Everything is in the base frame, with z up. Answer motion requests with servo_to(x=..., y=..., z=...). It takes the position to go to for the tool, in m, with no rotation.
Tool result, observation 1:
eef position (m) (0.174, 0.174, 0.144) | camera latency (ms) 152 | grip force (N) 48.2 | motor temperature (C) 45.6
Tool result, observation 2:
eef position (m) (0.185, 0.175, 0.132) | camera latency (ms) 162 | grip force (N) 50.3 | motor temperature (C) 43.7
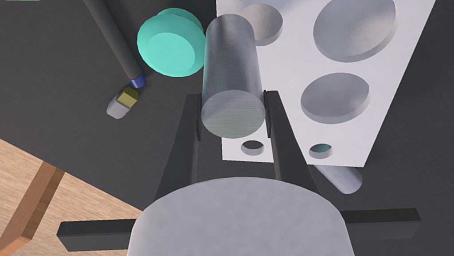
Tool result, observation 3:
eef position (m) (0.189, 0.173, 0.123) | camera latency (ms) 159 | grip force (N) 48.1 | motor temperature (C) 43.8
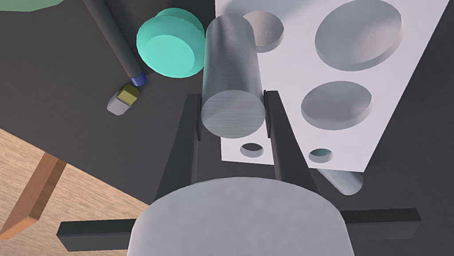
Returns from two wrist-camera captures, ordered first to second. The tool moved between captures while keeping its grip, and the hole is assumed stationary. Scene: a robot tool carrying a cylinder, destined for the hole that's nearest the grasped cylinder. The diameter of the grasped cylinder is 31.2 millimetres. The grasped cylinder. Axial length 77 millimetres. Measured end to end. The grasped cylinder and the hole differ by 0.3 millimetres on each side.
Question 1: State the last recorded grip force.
48.1 N

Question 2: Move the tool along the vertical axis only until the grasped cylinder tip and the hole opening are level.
servo_to(x=0.189, y=0.173, z=0.116)

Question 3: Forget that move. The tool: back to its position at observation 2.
servo_to(x=0.185, y=0.175, z=0.132)
